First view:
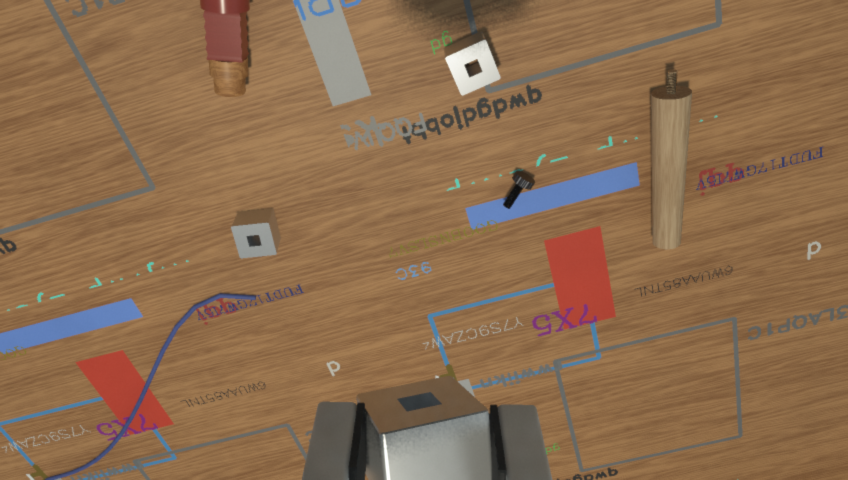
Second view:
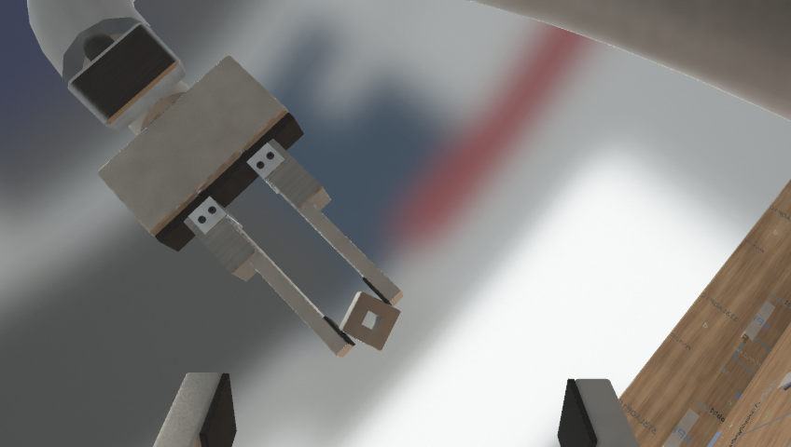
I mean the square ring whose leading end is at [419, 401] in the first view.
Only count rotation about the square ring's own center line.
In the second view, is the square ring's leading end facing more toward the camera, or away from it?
toward
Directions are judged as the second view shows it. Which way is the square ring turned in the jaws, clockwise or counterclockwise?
counterclockwise
